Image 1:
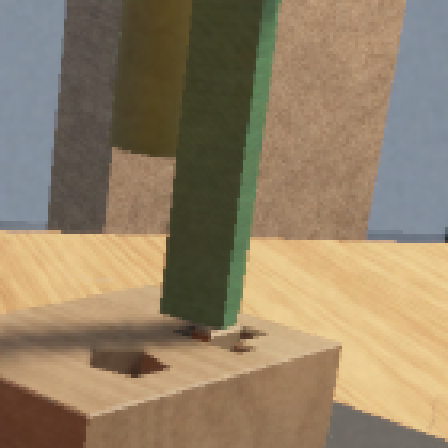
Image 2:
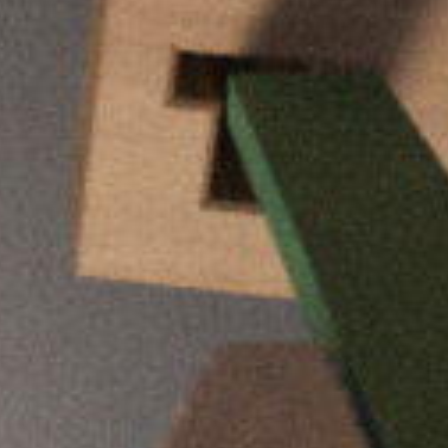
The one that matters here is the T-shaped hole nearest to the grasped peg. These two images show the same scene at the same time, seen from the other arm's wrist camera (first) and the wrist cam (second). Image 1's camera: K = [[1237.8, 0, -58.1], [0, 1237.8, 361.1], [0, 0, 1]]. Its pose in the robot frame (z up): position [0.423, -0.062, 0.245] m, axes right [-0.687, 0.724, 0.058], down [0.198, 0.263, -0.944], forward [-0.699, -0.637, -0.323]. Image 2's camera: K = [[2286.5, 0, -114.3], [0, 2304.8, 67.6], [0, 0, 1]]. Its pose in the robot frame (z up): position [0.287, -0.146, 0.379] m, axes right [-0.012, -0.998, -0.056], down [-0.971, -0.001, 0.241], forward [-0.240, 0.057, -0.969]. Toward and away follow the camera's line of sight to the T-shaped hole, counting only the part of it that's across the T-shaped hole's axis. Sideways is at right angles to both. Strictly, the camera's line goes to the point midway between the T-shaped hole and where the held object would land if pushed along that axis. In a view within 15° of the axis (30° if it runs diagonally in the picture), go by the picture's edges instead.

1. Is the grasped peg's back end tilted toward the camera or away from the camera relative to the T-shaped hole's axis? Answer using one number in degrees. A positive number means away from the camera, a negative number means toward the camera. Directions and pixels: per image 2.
0

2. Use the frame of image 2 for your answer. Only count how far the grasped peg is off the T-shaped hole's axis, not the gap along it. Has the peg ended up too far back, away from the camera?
Yes

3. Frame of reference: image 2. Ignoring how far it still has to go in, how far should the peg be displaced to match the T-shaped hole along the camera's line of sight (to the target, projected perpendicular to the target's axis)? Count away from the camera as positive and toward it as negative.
-2 mm

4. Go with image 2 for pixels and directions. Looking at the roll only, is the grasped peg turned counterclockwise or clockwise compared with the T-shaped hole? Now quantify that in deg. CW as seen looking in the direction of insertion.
Counterclockwise, 6 degrees

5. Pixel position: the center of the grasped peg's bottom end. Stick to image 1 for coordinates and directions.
[210, 315]

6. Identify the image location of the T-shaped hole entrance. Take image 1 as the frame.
[230, 335]

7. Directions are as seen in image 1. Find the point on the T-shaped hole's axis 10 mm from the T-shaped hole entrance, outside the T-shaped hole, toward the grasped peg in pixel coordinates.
[237, 281]

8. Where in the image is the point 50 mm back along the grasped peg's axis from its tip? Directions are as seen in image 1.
[244, 30]

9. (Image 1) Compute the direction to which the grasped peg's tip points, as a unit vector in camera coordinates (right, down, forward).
[-0.05, 0.95, 0.31]

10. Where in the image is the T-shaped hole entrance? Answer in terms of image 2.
[244, 132]

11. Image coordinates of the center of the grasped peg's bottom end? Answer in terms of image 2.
[302, 147]

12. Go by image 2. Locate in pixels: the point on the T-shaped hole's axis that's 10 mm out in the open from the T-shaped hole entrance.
[256, 164]

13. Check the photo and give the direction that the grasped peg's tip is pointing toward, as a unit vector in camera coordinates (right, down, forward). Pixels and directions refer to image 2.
[0.04, -0.24, 0.97]

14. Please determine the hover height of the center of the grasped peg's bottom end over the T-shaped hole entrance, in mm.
2 mm

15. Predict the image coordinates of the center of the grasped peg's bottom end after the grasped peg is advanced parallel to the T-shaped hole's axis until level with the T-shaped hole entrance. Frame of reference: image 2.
[299, 139]

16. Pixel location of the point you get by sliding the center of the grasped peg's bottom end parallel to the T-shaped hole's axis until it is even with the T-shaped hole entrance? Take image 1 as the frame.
[208, 328]

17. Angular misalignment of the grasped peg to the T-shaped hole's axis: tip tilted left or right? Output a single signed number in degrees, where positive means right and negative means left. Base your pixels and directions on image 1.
1
